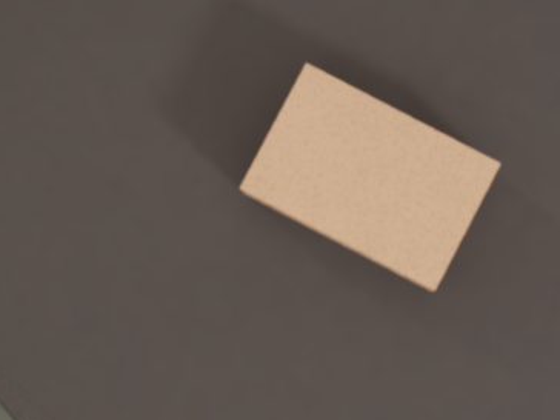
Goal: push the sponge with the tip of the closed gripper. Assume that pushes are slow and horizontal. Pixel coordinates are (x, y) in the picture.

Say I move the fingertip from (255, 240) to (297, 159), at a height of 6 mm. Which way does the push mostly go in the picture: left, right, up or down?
up

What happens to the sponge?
It slides, and turns clockwise by about 30° (seen from above).
